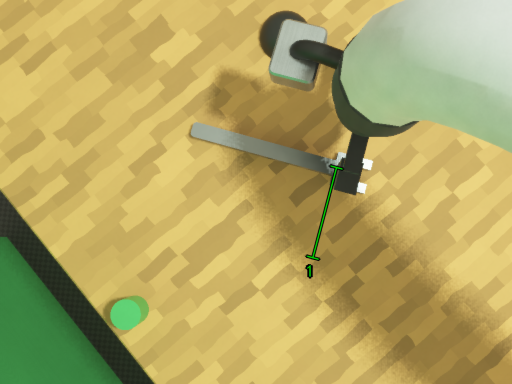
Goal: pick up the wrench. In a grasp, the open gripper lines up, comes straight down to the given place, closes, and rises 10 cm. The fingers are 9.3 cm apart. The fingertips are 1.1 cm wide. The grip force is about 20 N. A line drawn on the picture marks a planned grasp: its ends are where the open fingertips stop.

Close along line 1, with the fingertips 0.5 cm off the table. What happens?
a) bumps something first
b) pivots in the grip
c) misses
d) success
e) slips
a
